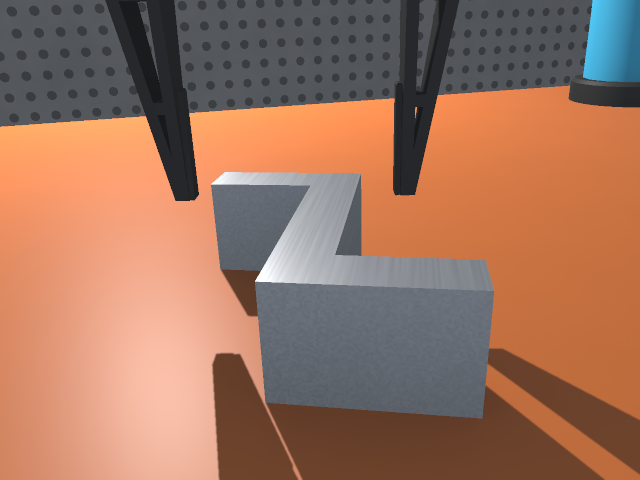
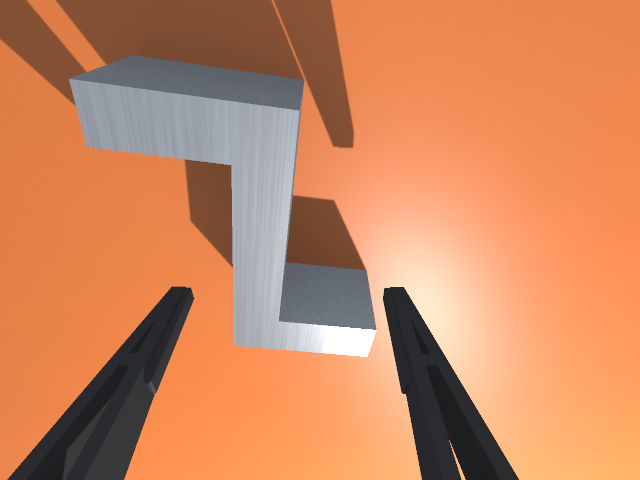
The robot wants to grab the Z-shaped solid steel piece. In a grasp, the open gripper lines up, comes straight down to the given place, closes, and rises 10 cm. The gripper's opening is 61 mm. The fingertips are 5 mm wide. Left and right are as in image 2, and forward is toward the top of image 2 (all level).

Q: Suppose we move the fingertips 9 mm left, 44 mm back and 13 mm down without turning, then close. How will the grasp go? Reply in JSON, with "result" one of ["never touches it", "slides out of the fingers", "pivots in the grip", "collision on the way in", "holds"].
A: {"result": "never touches it"}

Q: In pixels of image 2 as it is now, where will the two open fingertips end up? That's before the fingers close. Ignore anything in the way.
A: (201, 347) and (345, 347)

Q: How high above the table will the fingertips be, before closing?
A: 21 mm

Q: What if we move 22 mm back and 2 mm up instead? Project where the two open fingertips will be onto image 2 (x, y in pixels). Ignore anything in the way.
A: (204, 340) and (377, 340)

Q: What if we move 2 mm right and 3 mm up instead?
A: (197, 300) and (392, 300)

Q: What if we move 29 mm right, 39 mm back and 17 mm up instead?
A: (286, 409) and (462, 409)

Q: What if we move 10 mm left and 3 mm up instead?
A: (159, 300) and (354, 300)
